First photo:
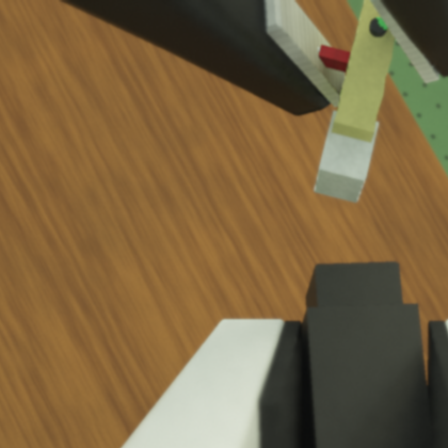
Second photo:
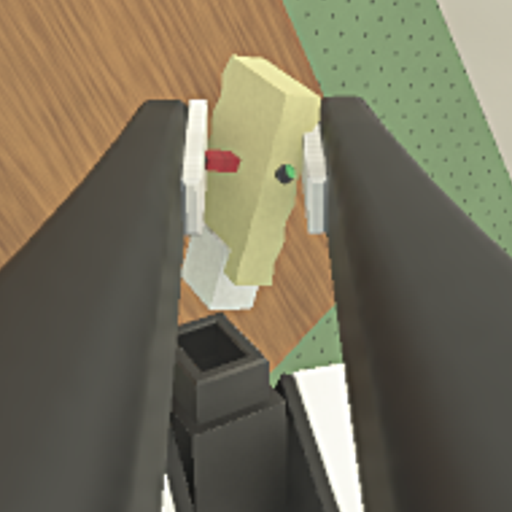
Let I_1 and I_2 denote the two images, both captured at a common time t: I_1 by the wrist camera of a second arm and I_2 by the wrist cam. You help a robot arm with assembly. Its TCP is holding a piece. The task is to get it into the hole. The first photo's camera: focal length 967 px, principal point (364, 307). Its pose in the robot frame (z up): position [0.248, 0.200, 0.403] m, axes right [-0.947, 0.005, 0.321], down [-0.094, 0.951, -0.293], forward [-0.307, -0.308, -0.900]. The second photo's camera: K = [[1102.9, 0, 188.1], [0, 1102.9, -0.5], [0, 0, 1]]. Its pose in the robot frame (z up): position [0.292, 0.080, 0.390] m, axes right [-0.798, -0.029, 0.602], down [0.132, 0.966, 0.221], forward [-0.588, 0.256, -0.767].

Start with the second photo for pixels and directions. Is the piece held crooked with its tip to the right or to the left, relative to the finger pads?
Left
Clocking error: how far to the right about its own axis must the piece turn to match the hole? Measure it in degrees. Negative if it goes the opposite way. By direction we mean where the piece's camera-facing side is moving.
+1
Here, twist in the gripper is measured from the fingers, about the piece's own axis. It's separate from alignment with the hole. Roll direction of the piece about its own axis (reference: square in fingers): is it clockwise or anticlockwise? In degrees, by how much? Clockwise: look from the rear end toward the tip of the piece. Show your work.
Across its tip, its midline runs from (194, 293) to (235, 292)
Square in the fingers, that would run from (192, 287) to (238, 298)
So it's rolled about 30° anticlockwise
Answer: Anticlockwise, 30°
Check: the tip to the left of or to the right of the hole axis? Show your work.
Tip at (215, 292), hole at (209, 344)
Gap along the axis ≈ 10.6 mm
Pushed straight in, it lands at (218, 367)
Its miss has a component of 7.8 px to the right
Scale that way ≈ 7.88 px/mm
Offset = 7.8 / 7.88 = 1.0 mm
Answer: Right
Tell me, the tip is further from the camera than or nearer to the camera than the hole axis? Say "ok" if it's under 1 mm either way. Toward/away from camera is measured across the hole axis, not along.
Nearer
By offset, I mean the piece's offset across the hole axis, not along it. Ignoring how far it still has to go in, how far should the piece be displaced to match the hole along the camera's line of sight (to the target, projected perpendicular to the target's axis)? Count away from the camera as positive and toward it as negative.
+4.7 mm
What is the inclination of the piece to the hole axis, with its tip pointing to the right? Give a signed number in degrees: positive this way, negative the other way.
-16
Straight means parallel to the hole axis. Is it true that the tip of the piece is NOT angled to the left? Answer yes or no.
no
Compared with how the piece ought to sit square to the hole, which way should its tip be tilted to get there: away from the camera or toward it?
Away from the camera
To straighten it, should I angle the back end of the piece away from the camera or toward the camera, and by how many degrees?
Toward the camera, 6 degrees
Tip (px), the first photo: (338, 186)
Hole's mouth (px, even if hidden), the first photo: (350, 277)
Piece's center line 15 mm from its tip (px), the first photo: (363, 82)
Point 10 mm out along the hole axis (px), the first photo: (343, 205)
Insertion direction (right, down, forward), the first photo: [0.09, 0.96, -0.28]
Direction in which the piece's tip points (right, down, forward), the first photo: [-0.21, 0.94, -0.28]
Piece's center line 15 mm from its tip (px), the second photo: (246, 180)
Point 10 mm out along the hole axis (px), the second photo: (206, 276)
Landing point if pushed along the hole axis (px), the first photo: (345, 266)
